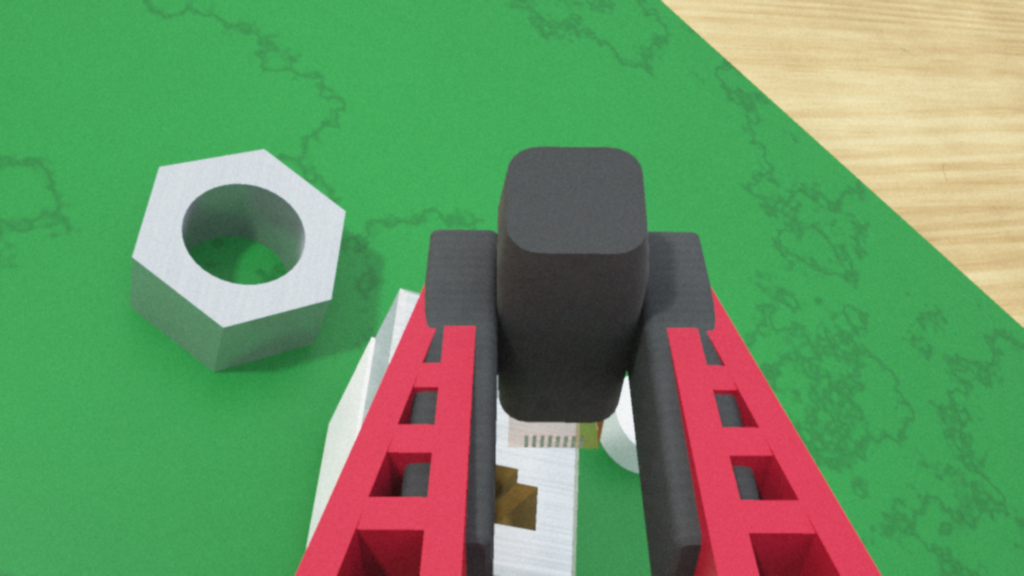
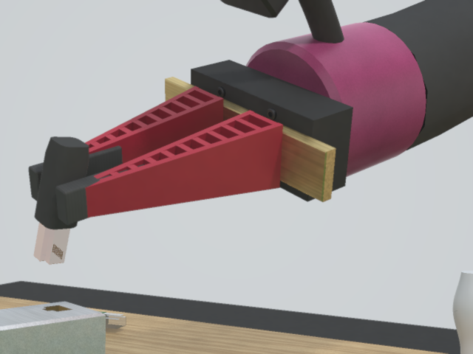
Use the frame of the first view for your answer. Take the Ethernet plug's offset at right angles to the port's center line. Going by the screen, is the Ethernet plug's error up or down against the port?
The error is up on the screen.
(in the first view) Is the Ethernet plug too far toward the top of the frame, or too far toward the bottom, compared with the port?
Too far toward the top
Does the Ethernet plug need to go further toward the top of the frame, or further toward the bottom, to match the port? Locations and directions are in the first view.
Further toward the bottom
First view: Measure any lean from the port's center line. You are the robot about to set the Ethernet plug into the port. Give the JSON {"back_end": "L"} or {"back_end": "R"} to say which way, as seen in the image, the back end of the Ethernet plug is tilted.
{"back_end": "L"}
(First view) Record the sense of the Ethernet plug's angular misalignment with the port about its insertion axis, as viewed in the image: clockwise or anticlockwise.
anticlockwise
